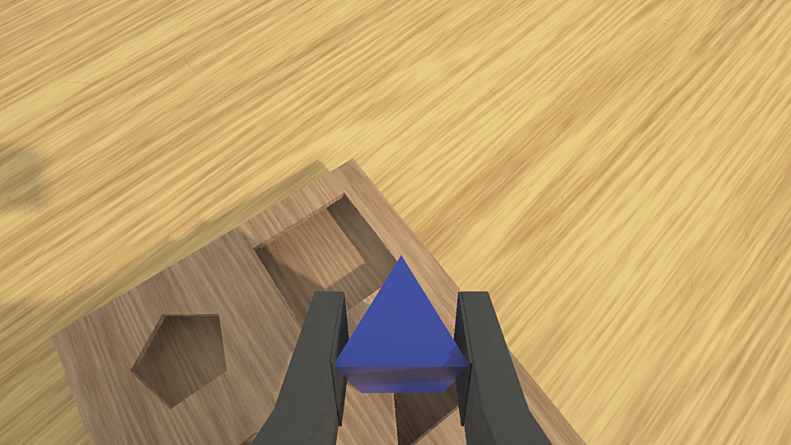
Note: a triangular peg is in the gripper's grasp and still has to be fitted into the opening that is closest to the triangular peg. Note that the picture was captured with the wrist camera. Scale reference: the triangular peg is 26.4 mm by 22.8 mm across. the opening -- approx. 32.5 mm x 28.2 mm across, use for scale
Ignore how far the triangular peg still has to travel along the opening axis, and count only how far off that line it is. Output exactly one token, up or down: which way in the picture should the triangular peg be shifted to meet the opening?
down
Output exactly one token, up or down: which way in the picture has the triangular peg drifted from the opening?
up
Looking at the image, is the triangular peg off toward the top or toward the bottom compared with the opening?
It's off toward the top of the image.
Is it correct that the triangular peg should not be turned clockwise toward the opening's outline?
Yes
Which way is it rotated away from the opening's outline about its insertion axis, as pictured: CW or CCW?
CW
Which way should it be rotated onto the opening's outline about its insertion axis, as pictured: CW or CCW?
CCW
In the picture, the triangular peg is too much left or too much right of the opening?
Too much left
